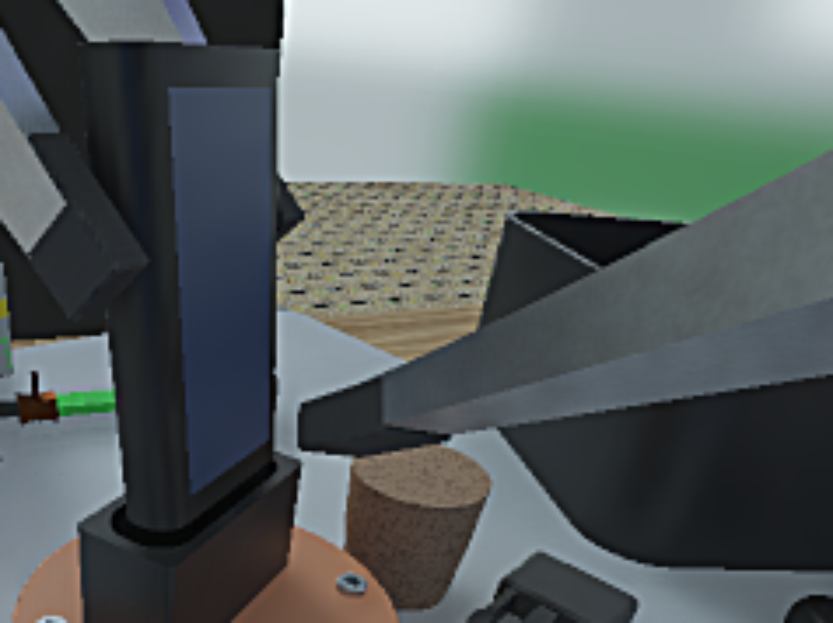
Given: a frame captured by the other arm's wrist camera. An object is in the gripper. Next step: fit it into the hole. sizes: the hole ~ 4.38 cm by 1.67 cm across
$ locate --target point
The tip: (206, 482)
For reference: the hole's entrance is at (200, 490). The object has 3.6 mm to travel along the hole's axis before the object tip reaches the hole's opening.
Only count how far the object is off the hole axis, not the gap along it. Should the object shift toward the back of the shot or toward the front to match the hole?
Toward the back
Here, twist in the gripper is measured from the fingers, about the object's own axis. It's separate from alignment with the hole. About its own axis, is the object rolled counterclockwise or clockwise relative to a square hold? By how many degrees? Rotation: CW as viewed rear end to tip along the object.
0°
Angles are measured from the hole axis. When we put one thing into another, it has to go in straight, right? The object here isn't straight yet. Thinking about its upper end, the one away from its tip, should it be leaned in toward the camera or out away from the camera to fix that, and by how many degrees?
In toward the camera, 3 degrees.
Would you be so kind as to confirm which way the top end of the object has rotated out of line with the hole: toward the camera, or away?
Away
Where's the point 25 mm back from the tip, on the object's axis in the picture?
(200, 353)
